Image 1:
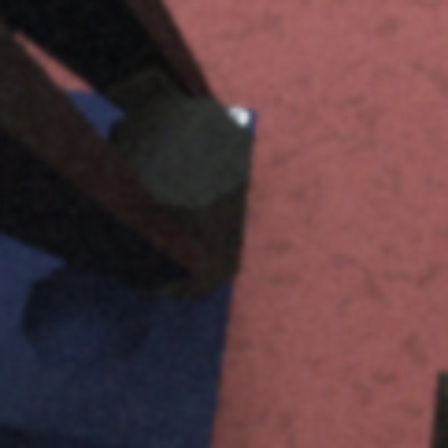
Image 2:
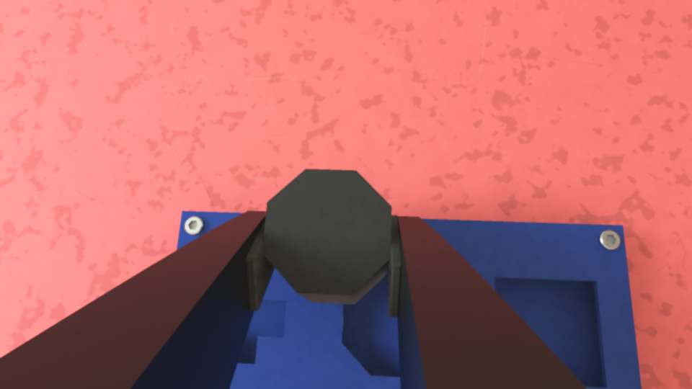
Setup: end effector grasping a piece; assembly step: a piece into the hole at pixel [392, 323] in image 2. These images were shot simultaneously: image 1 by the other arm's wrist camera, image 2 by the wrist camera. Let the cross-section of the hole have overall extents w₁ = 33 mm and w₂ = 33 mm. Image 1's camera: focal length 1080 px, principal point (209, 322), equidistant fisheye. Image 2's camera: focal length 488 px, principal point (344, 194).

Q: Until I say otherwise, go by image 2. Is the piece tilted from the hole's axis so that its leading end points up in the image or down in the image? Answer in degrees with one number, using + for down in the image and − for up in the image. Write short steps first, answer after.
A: Leading end at (336, 253)
30 mm back along its center line: (329, 236)
If it were straight, that would be at (329, 236)
The difference has a component of 0.0 px down in the image
At about 3.65 px/mm, that's 0.0 / 3.65 = 0.0 mm
Its rear end leans asin(0.0 / 30) = 0° that way
Answer: 0
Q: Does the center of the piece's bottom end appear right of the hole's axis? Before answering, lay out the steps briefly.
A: Leading end at (336, 253), hole at (392, 323)
Gap along the axis ≈ 7.5 mm
Pushed straight in, it lands at (337, 257)
Its miss has a component of 54.2 px left
Scale that way ≈ 2.97 px/mm
Offset = 54.2 / 2.97 = 18.2 mm
Answer: no
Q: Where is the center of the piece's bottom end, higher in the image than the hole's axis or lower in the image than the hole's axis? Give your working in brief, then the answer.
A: Leading end at (336, 253), hole at (392, 323)
Gap along the axis ≈ 7.5 mm
Pushed straight in, it lands at (337, 257)
Its miss has a component of 66.7 px up in the image
Scale that way ≈ 3.01 px/mm
Offset = 66.7 / 3.01 = 22.2 mm
Answer: higher
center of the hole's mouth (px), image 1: (87, 313)
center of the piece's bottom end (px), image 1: (180, 245)
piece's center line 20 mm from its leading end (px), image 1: (181, 198)
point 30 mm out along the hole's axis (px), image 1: (78, 246)
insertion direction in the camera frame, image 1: [-0.03, 0.51, 0.86]
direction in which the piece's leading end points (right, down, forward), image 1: [-0.03, 0.51, 0.86]
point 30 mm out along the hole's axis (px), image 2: (398, 321)
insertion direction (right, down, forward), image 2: [0.04, 0.27, 0.96]
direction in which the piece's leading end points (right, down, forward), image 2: [0.04, 0.27, 0.96]
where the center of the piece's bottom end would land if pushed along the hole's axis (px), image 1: (180, 262)
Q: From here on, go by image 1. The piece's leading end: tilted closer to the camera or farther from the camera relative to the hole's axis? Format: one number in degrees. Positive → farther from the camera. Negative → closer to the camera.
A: 0
